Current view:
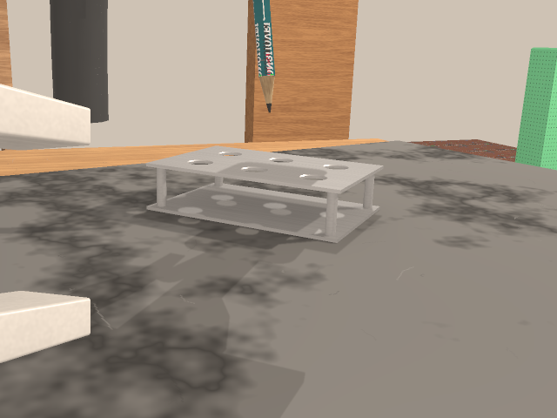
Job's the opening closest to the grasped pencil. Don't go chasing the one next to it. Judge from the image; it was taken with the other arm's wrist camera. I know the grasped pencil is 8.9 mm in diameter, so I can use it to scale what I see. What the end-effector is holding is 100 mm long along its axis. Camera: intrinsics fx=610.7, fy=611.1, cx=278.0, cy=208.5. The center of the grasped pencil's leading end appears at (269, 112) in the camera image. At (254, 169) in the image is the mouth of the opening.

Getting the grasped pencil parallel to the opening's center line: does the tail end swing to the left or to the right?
Right
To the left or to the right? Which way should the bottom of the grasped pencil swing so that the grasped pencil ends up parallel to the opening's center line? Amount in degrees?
6.4° left
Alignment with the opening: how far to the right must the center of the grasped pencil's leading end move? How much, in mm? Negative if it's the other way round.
-7
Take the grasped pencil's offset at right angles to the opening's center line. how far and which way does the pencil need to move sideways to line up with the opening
7 mm left
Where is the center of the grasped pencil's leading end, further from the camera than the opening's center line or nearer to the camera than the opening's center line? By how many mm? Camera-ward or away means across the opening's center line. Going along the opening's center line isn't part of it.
Hard to tell from this view: somewhere between 12 mm nearer and 1 mm nearer. I'd look again from closer, or from another side.
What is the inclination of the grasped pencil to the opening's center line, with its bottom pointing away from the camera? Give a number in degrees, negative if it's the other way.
-10.2
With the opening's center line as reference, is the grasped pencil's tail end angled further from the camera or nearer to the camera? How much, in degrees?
10.2° further
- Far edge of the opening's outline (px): (254, 167)
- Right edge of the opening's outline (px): (266, 169)
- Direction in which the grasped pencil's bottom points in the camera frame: [0.07, 0.99, 0.08]
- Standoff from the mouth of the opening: 29 mm
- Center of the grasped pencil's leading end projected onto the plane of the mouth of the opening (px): (267, 170)
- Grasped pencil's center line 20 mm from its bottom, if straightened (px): (271, 70)
